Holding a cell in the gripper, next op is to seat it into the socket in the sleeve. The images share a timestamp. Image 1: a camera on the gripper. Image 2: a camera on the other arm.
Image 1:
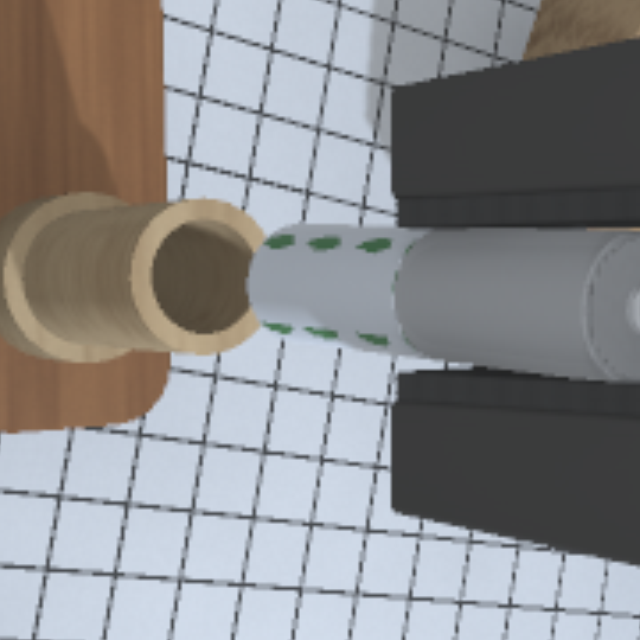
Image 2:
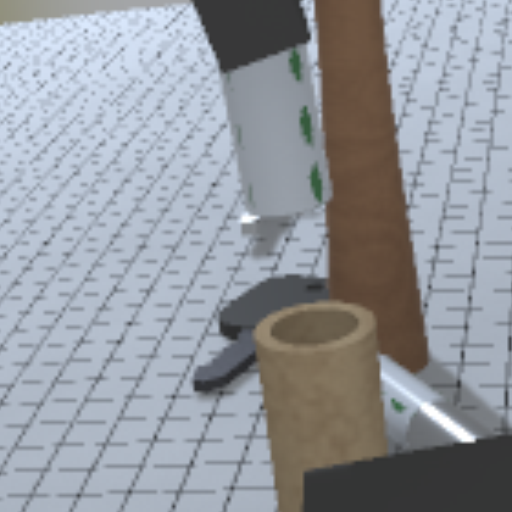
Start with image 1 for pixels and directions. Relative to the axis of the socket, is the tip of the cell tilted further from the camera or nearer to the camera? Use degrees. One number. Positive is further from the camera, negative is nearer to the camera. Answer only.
-3.7
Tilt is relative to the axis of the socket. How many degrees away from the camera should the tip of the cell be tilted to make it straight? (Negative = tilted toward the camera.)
3.7°
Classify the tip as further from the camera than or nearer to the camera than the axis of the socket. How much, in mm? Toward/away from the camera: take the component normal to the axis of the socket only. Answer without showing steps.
Further, 1.4 mm
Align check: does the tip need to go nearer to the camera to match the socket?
Yes
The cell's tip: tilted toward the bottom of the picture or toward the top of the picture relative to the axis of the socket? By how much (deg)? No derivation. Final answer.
Up, 2.3°
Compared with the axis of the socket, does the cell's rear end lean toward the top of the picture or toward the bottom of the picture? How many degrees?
Down, 2.3°
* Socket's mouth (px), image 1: (205, 276)
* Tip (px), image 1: (297, 283)
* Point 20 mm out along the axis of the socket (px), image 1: (304, 275)
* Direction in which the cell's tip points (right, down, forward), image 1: [-0.64, -0.04, 0.76]
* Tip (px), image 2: (289, 204)
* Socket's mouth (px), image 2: (314, 326)
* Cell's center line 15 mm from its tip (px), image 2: (267, 85)
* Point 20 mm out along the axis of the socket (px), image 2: (297, 174)
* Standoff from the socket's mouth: 16.1 mm
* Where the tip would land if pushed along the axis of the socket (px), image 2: (303, 325)
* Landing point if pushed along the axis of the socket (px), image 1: (219, 283)
